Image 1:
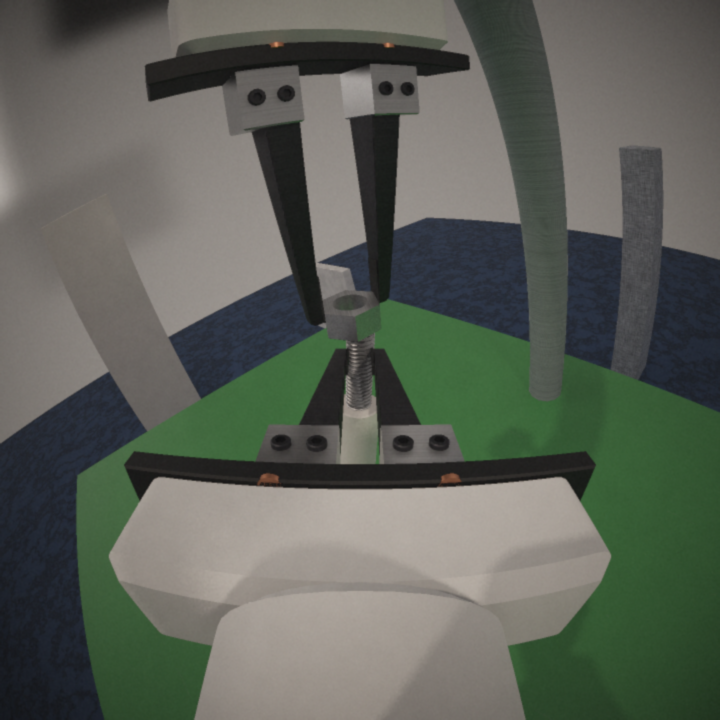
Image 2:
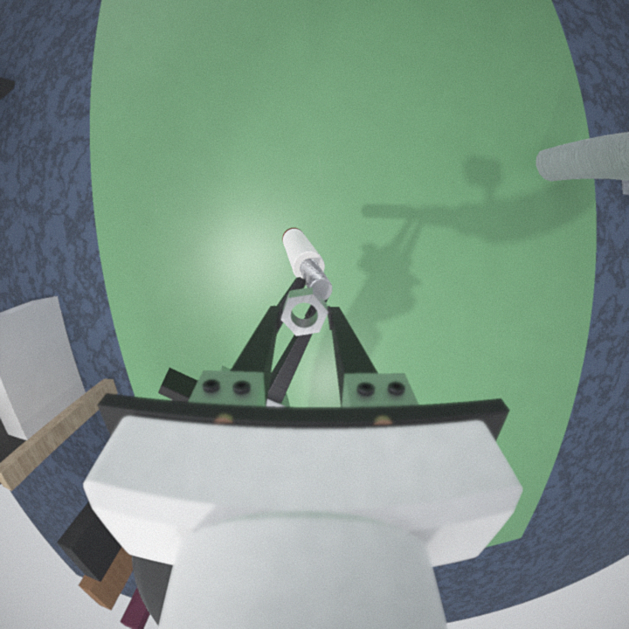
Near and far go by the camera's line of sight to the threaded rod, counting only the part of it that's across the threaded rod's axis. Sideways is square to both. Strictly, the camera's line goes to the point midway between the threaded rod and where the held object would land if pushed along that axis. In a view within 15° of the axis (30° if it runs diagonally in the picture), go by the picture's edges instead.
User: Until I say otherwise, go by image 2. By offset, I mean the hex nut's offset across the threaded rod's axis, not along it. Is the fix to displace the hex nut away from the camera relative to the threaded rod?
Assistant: No
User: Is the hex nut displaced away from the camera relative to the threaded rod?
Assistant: Yes
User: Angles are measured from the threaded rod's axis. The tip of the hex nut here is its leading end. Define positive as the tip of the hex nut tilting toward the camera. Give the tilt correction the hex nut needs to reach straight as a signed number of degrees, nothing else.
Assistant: 3
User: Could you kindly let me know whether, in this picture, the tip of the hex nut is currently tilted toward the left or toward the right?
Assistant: The tip is tilted toward the right.
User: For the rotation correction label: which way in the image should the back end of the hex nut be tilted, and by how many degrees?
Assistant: Right, 7°
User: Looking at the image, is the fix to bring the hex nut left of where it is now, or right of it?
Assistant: The fix is to bring it right.
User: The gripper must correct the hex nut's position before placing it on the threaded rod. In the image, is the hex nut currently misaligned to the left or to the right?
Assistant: To the left
